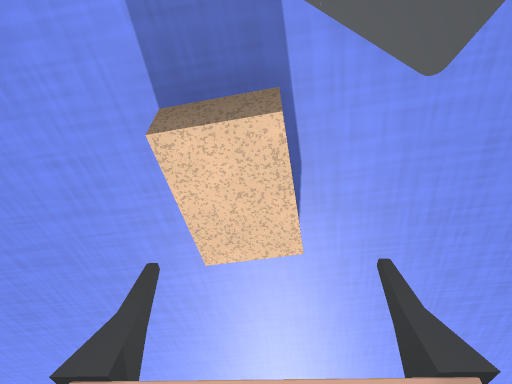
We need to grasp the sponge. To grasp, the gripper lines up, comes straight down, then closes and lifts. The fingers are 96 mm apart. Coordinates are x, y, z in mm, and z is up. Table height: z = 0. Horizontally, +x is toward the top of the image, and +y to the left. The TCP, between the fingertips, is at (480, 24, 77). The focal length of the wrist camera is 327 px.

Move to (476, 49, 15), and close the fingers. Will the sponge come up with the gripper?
Yes.

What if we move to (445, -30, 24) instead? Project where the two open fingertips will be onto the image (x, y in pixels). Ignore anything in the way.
(273, 232) and (426, 229)

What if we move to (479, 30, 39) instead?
(163, 209) and (344, 205)

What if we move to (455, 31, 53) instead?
(163, 258) and (340, 254)

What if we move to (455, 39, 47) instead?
(152, 251) and (324, 247)
